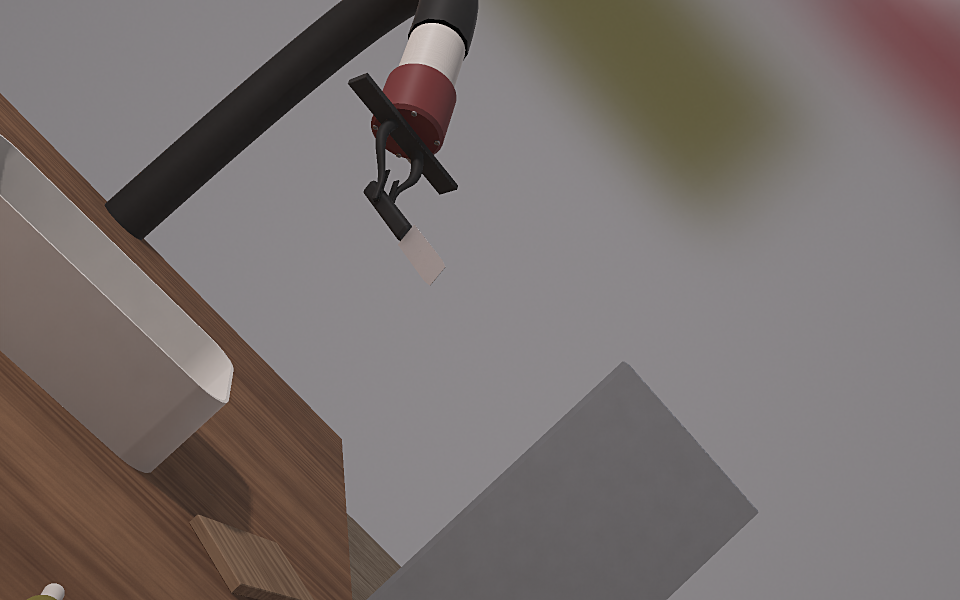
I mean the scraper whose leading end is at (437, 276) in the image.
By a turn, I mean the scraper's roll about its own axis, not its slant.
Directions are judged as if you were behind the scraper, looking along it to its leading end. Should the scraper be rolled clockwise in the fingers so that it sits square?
No
